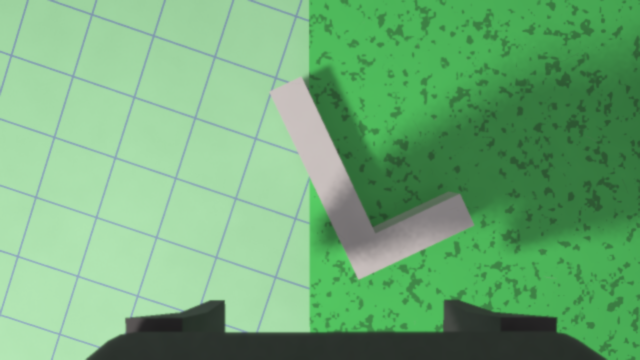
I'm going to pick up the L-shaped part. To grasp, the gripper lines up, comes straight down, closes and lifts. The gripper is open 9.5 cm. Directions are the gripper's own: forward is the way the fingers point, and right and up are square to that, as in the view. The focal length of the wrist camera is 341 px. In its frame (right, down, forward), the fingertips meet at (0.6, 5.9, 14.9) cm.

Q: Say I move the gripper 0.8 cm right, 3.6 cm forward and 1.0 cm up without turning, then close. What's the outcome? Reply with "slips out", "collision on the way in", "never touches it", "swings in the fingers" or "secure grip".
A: slips out

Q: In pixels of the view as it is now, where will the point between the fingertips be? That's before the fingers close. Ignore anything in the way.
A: (346, 268)

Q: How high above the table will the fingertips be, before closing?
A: 1.1 cm
